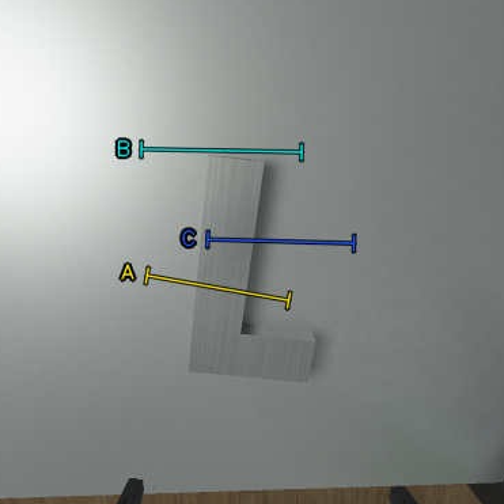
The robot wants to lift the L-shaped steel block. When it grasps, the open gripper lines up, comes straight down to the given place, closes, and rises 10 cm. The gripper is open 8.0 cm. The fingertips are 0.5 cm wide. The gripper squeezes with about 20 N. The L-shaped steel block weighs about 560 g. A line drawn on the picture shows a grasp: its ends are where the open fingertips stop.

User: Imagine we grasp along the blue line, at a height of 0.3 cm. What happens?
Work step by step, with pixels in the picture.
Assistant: Open fingertips: (207, 239) and (354, 243)
Way in: a finger hits the L-shaped steel block at (206, 248).
Answer: A finger hits the L-shaped steel block on the way in.
